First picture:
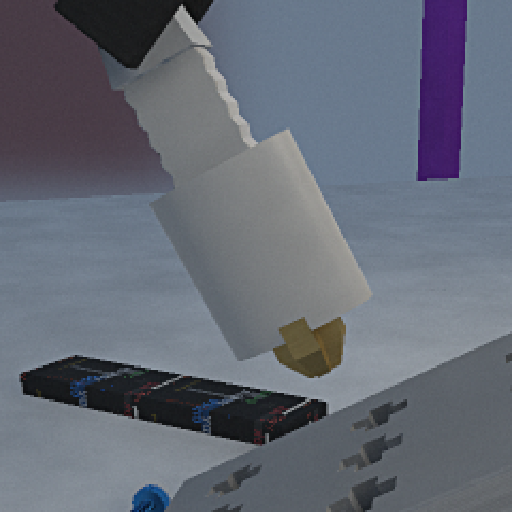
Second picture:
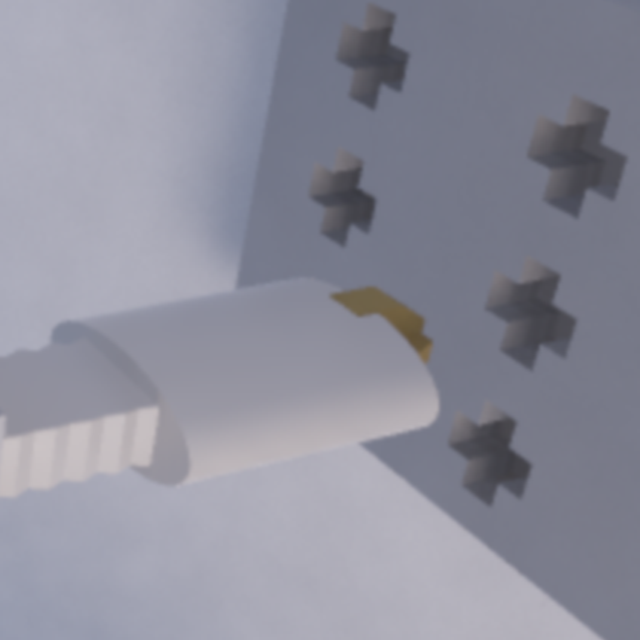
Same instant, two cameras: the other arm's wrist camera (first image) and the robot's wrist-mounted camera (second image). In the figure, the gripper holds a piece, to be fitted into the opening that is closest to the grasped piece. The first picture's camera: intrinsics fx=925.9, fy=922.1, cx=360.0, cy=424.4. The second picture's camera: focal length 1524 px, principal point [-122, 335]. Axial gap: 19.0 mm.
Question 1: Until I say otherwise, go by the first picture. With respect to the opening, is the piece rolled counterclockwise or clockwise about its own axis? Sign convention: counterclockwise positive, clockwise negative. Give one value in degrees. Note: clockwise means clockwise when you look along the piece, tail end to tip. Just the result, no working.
0

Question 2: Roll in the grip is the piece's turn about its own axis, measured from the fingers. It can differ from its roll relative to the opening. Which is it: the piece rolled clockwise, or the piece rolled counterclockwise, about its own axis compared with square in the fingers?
clockwise

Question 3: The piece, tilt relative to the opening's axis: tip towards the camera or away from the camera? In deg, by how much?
0°
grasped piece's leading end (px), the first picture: [326, 369]
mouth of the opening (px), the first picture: [370, 452]
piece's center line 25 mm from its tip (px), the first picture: [264, 253]
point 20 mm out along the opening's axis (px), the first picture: [323, 365]
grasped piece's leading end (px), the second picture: [412, 337]
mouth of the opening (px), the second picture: [529, 313]
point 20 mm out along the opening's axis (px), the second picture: [405, 339]
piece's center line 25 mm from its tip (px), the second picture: [244, 372]
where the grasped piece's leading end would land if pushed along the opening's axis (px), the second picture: [529, 313]
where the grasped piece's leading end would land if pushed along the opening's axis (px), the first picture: [370, 452]

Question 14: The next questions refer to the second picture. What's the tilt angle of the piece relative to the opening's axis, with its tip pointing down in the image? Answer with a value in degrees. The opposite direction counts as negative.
0
